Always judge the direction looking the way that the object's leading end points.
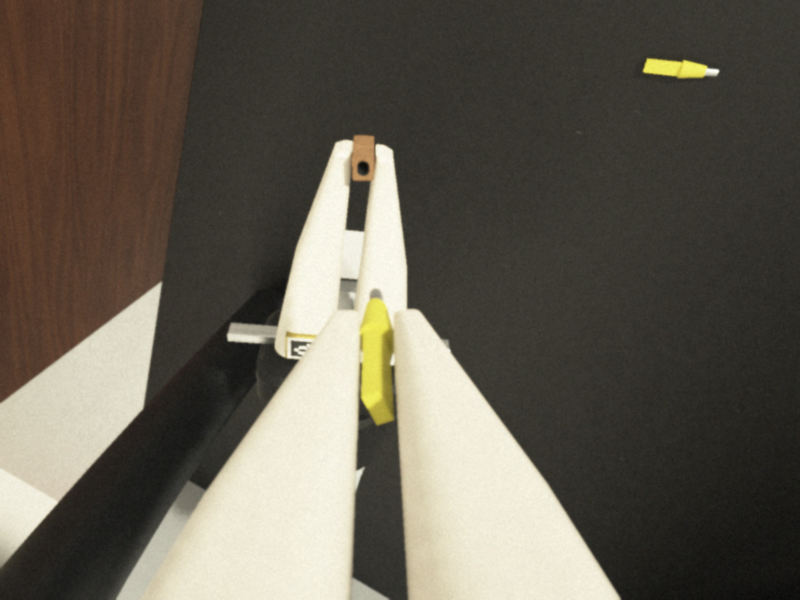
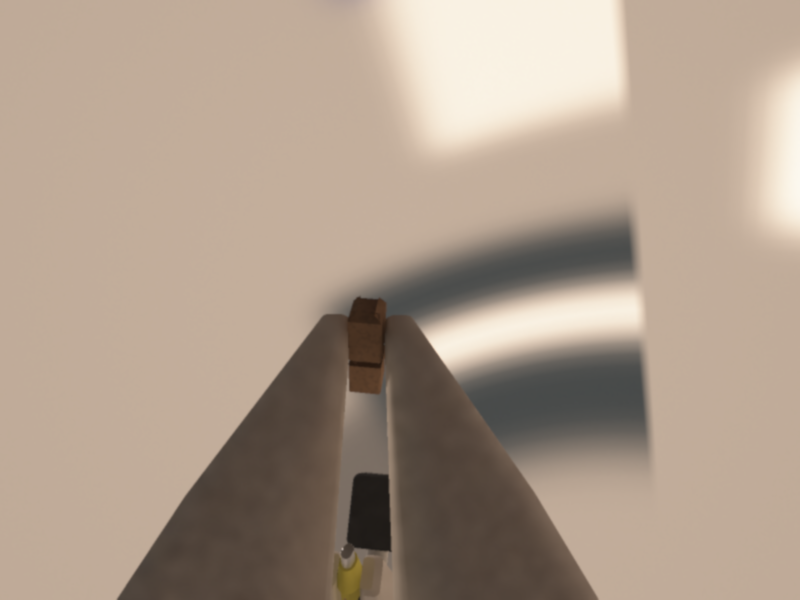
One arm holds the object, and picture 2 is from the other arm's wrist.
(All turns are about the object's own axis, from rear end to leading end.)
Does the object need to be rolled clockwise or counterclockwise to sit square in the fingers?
Clockwise
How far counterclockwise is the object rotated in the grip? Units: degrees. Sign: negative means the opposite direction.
22
